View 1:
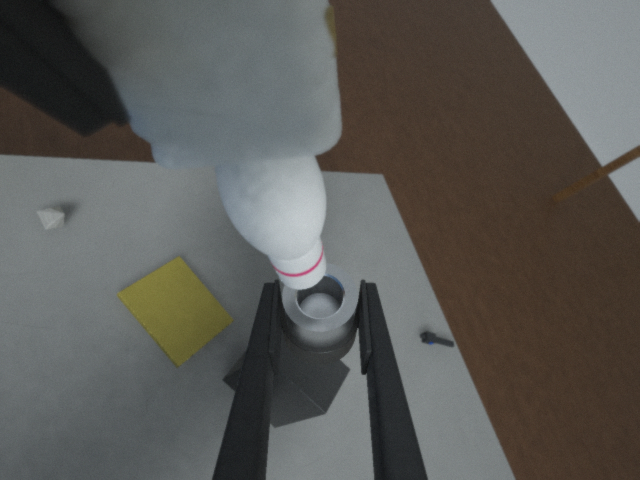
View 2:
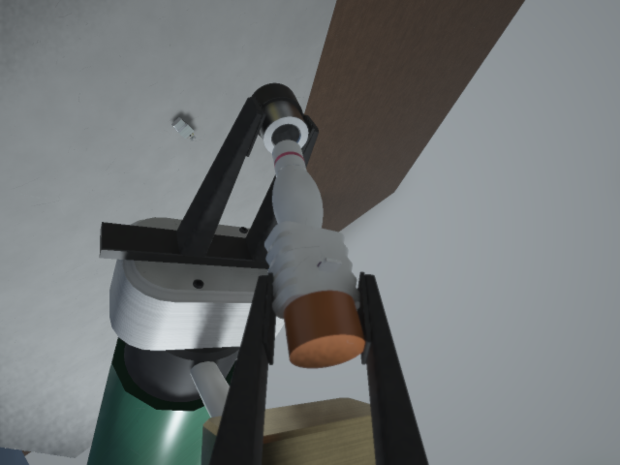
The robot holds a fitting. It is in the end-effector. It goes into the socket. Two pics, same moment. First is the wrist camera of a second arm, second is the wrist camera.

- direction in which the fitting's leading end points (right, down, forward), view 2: [-0.17, -0.76, 0.63]
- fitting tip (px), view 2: (286, 151)
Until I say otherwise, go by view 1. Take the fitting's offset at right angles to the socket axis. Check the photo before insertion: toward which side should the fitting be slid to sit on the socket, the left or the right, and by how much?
The right, 4.1 mm
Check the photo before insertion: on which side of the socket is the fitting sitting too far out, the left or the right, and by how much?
The left, 4.1 mm
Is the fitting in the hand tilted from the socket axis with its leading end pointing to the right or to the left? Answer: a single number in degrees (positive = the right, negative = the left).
+7
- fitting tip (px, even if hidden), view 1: (301, 266)
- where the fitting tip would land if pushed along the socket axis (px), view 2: (278, 132)
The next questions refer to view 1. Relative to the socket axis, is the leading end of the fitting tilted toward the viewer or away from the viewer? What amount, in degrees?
away, 3°
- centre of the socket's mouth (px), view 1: (319, 295)
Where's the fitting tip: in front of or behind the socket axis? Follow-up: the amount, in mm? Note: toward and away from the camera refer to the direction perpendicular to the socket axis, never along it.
behind, 1.3 mm
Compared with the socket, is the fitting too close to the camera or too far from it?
Too far
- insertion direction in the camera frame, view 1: [0.00, 0.54, 0.84]
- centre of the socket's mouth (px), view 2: (286, 137)
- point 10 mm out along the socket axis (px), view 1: (319, 276)
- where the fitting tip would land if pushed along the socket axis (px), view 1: (303, 291)
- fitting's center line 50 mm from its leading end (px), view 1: (235, 87)
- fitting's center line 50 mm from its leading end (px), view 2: (307, 254)
